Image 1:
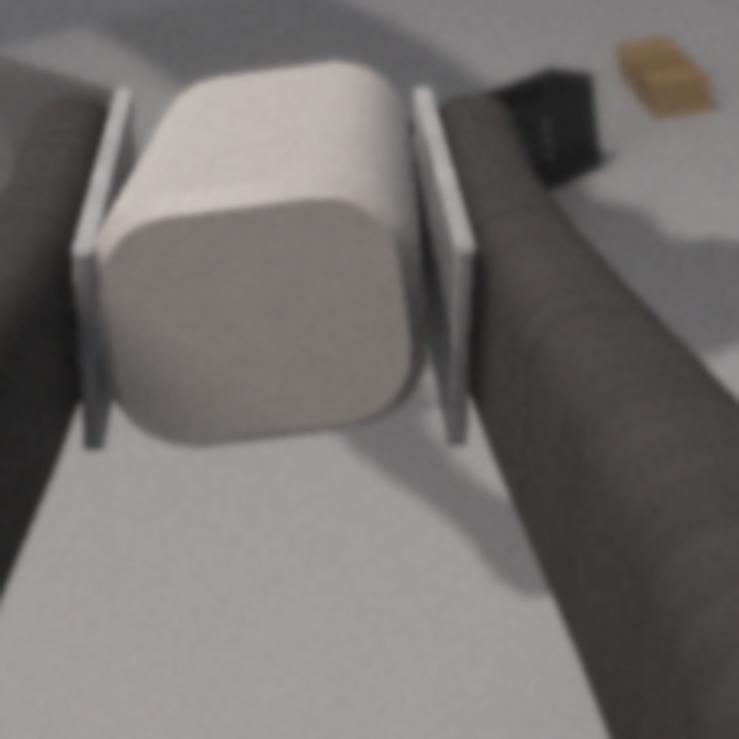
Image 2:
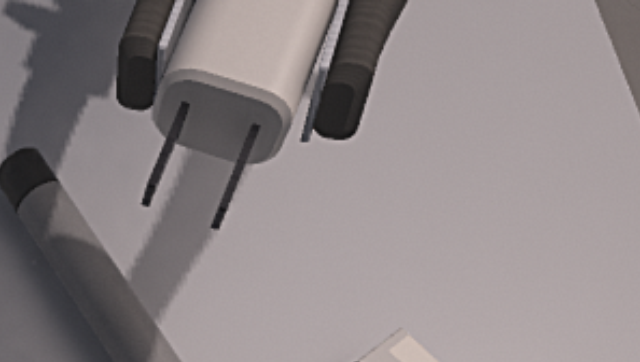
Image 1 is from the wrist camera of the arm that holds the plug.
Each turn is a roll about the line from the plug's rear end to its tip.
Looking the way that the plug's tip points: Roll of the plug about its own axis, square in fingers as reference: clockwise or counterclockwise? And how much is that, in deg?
8° counterclockwise
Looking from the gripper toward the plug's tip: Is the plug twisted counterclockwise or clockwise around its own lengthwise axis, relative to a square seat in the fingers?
Counterclockwise
